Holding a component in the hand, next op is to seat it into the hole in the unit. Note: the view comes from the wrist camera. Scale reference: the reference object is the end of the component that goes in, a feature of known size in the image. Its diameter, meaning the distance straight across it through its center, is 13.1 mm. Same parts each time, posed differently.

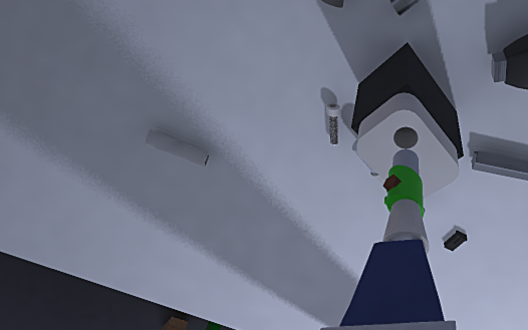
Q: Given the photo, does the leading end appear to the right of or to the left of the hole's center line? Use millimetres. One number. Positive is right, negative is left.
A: 0
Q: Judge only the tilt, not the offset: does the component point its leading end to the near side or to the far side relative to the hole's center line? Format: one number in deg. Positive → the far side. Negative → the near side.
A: 0
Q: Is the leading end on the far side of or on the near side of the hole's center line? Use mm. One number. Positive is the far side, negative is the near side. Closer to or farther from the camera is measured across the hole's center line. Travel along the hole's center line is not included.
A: 0
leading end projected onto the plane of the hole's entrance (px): (405, 138)

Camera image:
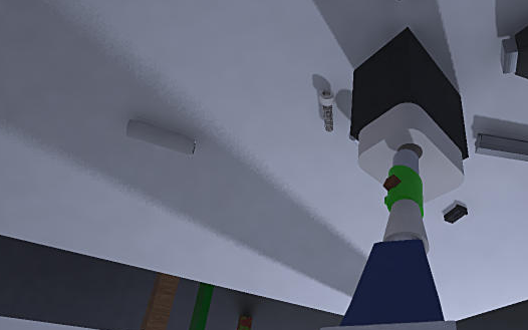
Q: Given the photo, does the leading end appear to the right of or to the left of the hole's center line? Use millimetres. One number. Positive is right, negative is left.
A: -2
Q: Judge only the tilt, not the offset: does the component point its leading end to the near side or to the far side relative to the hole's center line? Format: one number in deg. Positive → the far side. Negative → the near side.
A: 12
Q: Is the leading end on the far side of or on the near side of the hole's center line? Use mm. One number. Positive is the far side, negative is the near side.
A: 0
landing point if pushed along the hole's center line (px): (405, 153)

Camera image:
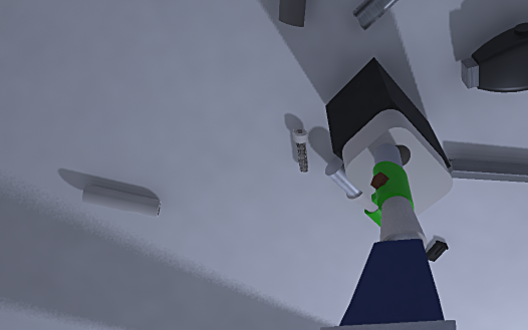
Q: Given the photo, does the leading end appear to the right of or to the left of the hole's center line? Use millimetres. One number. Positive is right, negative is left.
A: -5
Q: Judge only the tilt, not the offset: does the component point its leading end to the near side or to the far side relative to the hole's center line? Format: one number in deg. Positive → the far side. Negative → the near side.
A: -3
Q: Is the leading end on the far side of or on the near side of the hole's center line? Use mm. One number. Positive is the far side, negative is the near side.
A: -4
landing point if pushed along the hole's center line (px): (386, 153)

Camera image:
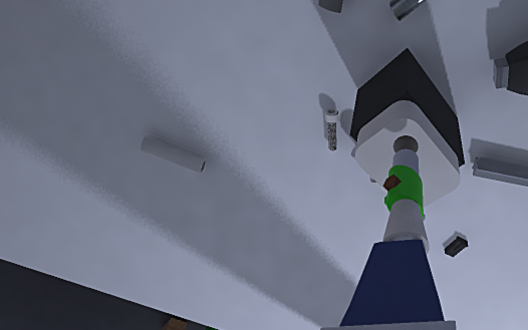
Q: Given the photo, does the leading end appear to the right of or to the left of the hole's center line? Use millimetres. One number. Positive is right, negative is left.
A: 0
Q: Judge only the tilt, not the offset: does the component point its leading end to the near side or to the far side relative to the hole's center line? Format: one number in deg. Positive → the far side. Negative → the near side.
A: 0
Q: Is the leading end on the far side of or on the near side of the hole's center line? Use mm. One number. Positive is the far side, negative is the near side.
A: 0
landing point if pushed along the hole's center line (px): (405, 146)

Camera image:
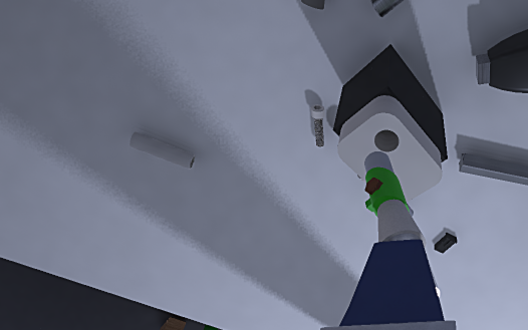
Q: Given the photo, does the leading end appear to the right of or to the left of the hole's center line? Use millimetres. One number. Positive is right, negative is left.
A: -4
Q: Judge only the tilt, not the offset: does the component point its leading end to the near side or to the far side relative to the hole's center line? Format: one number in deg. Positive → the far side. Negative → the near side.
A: 2
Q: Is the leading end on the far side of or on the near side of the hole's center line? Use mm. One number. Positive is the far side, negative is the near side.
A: 1
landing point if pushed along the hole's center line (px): (378, 142)

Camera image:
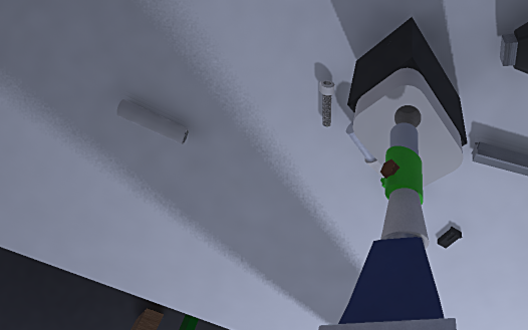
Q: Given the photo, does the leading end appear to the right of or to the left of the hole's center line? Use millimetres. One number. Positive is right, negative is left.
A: -2
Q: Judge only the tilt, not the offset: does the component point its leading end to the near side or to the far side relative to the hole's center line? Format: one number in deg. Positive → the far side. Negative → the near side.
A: -13
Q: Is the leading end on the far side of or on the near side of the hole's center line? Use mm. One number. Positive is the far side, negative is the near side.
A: 0
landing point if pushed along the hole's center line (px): (404, 118)

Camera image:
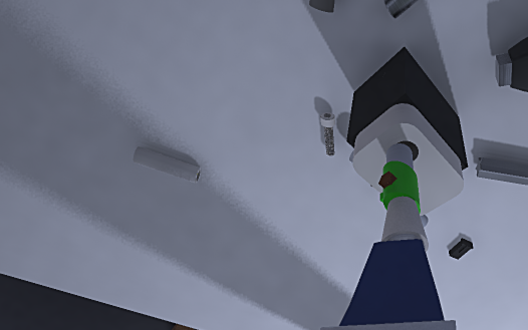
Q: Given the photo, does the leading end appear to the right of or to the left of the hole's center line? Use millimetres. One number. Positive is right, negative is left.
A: -3
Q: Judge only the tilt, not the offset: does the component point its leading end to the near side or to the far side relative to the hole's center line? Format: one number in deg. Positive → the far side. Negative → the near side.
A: -2
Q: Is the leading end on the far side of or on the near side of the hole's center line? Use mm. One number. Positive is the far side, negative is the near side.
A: 1
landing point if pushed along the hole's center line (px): (399, 153)

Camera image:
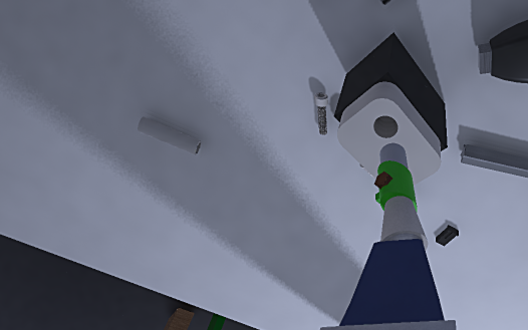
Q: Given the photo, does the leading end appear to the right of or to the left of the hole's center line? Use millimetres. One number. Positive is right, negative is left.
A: 5
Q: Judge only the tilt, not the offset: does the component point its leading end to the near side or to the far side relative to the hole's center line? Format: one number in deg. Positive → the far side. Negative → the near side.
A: -2
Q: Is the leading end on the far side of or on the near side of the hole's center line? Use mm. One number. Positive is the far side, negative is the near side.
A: -1
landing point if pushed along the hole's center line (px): (395, 127)
